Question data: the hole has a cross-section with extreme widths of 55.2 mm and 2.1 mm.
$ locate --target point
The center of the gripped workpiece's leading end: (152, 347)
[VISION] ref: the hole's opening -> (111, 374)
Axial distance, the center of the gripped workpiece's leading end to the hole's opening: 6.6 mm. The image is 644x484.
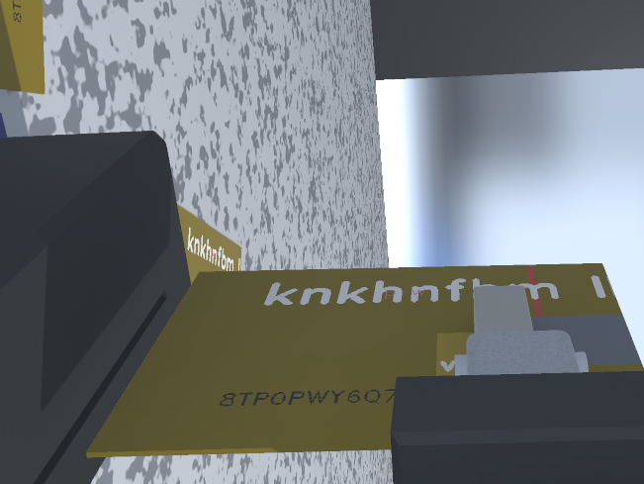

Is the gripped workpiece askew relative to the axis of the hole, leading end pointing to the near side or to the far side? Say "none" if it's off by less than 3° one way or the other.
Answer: none

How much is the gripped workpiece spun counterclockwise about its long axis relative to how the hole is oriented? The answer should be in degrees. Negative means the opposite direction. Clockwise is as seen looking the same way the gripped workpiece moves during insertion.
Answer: 0

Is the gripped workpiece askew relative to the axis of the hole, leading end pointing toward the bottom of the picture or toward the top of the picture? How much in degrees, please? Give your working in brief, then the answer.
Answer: Leading end at (152, 347)
50 mm back along its center line: (431, 341)
If it were straight, that would be at (431, 334)
The difference has a component of 6.9 px toward the bottom of the picture
At about 5.76 px/mm, that's 6.9 / 5.76 = 1.2 mm
Its tail end leans asin(1.2 / 50) = 1° that way, so its leading end points toward the top of the picture
Answer: 1° up

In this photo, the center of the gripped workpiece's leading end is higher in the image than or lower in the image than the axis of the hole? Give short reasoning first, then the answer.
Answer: Leading end at (152, 347), hole at (111, 374)
Gap along the axis ≈ 6.6 mm
Pushed straight in, it lands at (115, 349)
Its miss has a component of 25.3 px toward the top of the picture
Scale that way ≈ 5.89 px/mm
Offset = 25.3 / 5.89 = 4.3 mm
Answer: Higher

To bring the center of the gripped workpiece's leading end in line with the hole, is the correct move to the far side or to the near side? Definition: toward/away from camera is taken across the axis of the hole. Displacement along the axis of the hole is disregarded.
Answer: Near side

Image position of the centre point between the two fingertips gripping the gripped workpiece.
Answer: (499, 323)

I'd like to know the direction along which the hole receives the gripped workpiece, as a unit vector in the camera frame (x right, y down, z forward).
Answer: [-1.00, 0.05, -0.01]

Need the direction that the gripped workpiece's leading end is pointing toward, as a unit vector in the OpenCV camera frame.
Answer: [-1.00, 0.02, -0.02]

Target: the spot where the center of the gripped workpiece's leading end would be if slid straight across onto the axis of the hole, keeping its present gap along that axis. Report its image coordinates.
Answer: (149, 372)

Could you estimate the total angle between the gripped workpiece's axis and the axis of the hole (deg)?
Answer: 2
